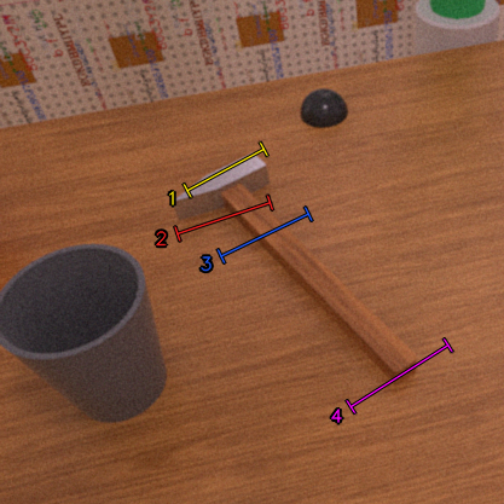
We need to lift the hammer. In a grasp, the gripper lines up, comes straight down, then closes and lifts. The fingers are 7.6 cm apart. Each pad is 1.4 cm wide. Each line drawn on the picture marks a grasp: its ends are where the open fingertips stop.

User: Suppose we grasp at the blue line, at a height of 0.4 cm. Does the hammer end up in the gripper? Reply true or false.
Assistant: true
